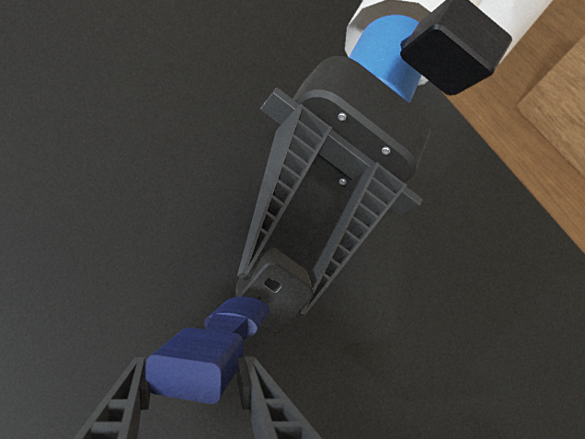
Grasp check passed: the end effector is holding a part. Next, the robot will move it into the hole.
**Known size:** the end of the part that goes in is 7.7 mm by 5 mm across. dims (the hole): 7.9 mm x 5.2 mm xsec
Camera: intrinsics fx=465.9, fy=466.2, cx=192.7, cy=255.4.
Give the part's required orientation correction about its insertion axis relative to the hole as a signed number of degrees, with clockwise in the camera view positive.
36°

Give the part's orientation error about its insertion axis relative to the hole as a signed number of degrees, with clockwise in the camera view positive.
-36°

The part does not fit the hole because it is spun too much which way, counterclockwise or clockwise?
counterclockwise

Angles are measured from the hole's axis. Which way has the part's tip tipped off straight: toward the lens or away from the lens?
Away from the lens, by 14°.

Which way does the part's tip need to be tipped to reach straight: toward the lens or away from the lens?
Toward the lens, by 14°.

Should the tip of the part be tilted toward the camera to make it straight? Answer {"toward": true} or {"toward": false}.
{"toward": true}

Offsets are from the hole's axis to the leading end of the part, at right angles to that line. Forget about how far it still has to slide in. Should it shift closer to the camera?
No

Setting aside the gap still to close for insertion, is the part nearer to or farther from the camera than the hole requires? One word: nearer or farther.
nearer

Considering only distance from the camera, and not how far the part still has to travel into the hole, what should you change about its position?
Move it farther from the camera

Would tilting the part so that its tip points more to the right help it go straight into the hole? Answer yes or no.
no

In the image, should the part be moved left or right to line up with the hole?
Right

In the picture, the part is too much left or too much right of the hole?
Too much left
